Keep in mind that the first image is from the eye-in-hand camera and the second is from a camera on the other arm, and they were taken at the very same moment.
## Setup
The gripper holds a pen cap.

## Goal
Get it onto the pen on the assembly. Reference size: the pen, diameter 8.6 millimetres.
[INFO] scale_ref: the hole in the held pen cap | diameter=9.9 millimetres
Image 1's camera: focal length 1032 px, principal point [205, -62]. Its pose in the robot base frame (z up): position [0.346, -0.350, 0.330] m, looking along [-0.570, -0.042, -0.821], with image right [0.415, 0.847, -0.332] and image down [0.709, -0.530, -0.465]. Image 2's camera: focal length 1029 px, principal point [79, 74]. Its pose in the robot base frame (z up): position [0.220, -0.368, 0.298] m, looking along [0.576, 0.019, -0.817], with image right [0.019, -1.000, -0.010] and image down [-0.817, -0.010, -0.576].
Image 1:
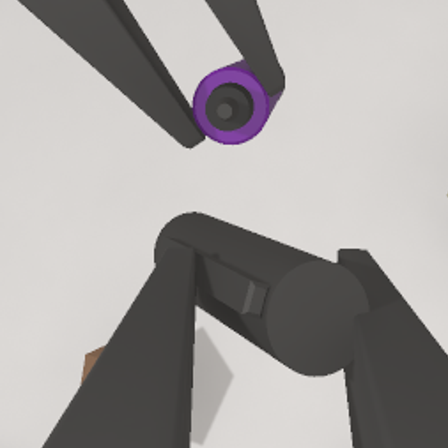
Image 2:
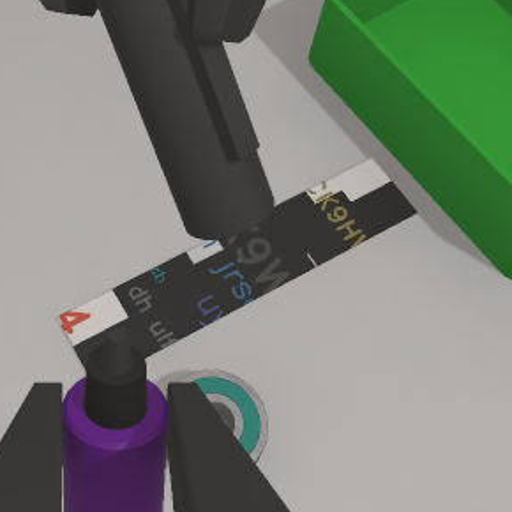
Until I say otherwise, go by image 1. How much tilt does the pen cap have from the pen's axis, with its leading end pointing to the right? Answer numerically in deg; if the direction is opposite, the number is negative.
-23

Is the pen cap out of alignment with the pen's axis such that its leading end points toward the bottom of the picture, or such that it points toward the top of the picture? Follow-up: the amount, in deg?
down, 3°

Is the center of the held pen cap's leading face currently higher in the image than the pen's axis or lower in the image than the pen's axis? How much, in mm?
lower, 22.2 mm

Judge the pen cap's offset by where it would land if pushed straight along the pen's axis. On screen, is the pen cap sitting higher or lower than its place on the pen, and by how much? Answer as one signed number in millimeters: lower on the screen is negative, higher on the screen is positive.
-22.2 mm
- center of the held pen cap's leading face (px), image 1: [191, 252]
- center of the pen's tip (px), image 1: [224, 111]
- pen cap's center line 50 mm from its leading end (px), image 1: [316, 316]
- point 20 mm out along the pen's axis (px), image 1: [213, 121]
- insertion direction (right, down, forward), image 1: [0.11, 0.09, 0.99]
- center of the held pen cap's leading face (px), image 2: [230, 215]
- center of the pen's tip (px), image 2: [117, 334]
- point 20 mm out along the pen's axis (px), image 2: [119, 204]
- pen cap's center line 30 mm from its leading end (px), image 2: [155, 18]
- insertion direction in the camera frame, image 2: [0.00, 0.89, 0.46]
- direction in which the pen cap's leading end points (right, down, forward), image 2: [0.36, 0.89, 0.27]
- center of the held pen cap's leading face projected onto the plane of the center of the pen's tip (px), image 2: [226, 256]
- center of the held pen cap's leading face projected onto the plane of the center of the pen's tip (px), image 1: [196, 243]

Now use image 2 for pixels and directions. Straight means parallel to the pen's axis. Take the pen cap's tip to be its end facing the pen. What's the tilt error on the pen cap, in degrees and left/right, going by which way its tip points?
22° right
